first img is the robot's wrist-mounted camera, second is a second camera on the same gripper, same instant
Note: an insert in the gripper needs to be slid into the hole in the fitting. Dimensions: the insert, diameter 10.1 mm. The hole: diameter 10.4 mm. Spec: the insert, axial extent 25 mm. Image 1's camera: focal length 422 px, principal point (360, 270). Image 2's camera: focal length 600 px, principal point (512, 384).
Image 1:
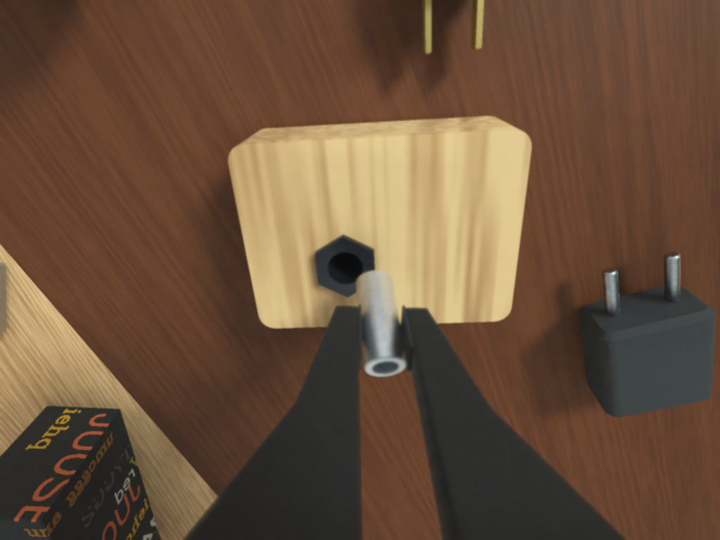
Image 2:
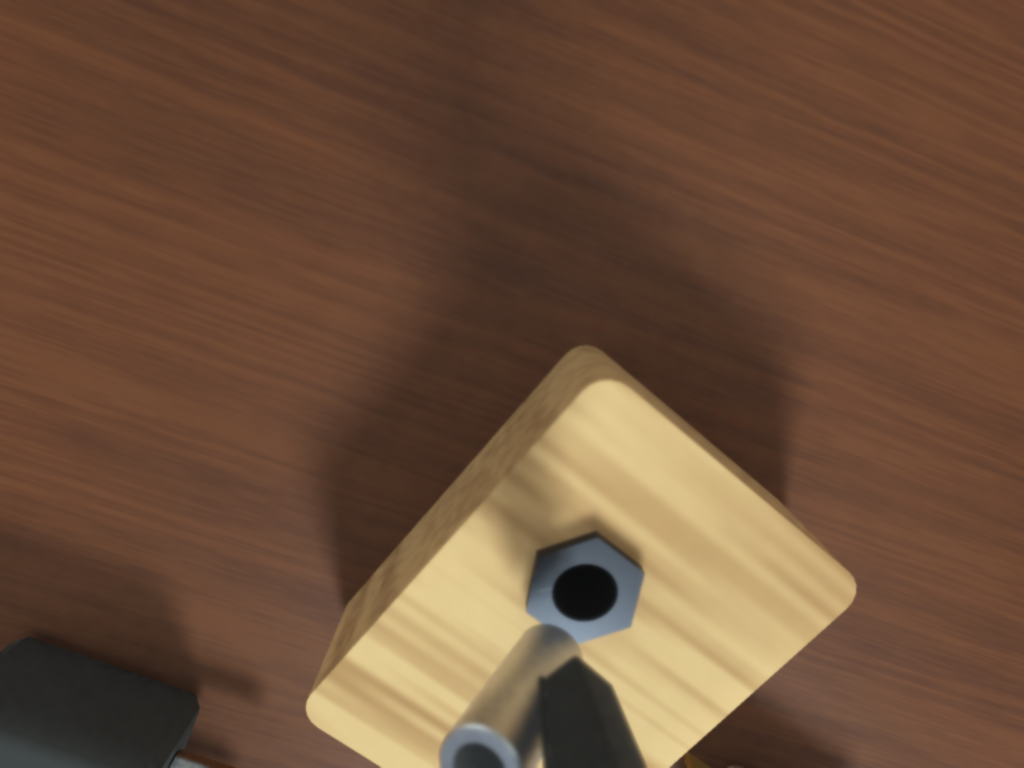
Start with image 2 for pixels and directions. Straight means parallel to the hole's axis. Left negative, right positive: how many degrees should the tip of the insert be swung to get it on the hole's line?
-19°

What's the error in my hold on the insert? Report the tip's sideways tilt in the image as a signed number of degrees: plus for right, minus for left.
19°

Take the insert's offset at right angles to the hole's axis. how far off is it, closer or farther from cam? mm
farther, 4.8 mm

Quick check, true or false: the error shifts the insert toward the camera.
False

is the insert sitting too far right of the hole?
no

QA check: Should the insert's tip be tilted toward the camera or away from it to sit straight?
The tip should be tilted 15° toward the camera.

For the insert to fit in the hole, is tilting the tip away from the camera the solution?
No
